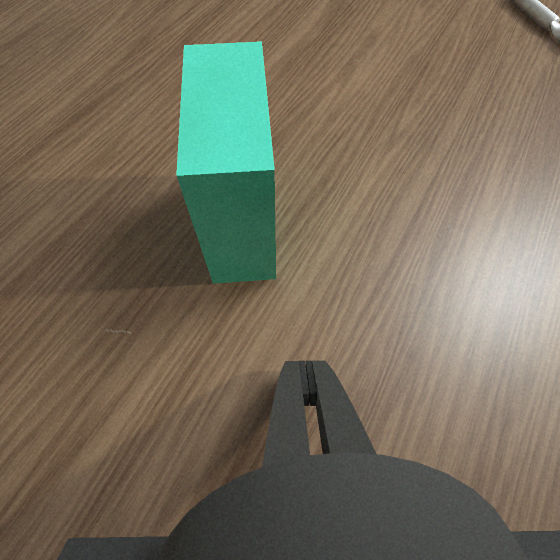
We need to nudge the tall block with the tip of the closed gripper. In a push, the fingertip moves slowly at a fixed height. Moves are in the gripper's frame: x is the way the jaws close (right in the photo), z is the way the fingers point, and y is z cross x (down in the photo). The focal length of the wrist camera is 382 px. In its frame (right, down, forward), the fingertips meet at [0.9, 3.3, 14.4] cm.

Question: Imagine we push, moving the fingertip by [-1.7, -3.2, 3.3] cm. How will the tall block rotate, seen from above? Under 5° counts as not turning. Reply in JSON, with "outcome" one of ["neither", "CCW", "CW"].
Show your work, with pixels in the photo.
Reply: The push goes from [304, 366] to [260, 260].
In the photo, it goes mostly up.
The center of mass is at [235, 174]. Projected to the push's height, it's at [240, 214].
The push's line passes through the center of mass.
Pushing up, through the center of mass, slides it with almost no turn.
Answer: {"outcome": "neither"}
